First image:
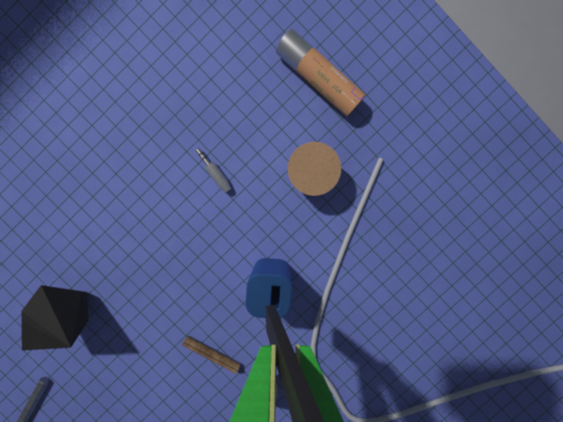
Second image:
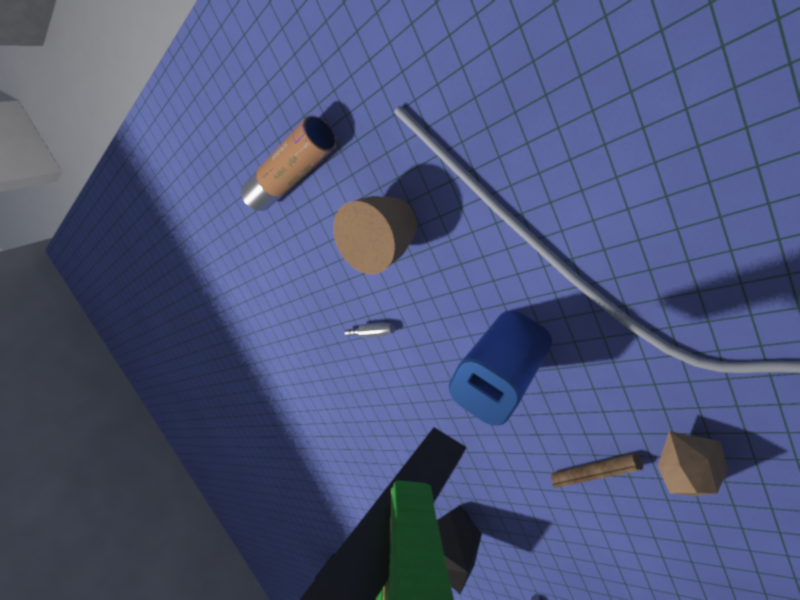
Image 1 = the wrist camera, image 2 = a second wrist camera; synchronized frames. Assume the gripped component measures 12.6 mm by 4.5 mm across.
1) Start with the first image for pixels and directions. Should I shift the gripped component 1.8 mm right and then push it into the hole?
No. Swing the gripped component's back end 11 degrees left, pivoting on its tip. Roll it 5 degrees clockwise, as seen from its back end. Then make that move, and slide it straight in.
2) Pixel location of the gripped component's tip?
[270, 317]
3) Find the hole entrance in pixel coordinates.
[275, 297]
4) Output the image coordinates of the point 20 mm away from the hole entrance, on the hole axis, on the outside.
[274, 310]
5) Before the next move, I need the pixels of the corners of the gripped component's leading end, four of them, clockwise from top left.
[265, 305], [274, 304], [275, 329], [265, 330]
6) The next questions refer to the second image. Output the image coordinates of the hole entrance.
[485, 388]
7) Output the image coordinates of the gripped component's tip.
[447, 441]
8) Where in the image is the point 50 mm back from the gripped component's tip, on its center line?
[368, 557]
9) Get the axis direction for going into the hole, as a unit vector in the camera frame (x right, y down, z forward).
[0.54, -0.41, 0.73]
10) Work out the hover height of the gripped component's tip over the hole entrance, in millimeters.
29.9 mm
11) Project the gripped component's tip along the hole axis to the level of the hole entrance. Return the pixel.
[483, 390]
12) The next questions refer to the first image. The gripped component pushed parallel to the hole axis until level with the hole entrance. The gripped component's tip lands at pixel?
[272, 296]
